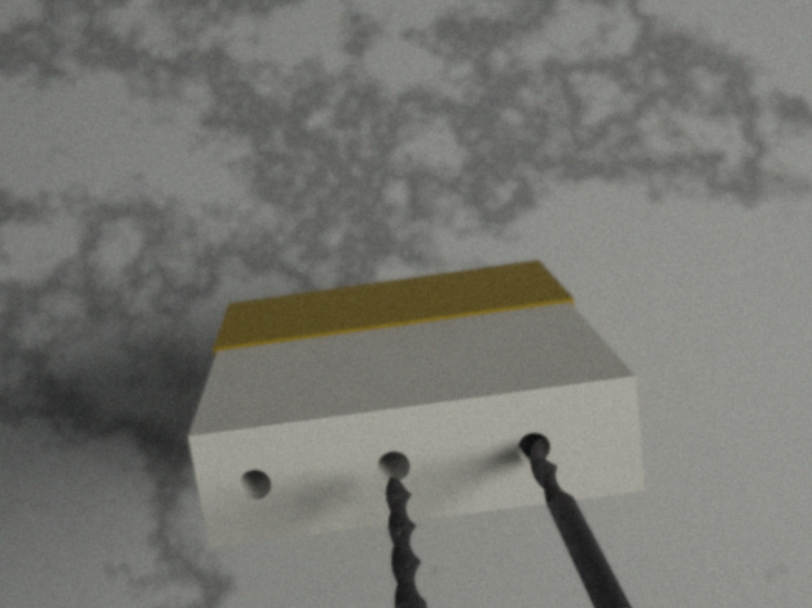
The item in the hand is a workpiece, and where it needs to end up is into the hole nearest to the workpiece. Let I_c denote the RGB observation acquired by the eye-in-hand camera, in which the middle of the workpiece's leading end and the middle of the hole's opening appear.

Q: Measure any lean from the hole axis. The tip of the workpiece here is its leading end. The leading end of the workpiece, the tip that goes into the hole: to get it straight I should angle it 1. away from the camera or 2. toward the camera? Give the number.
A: 2
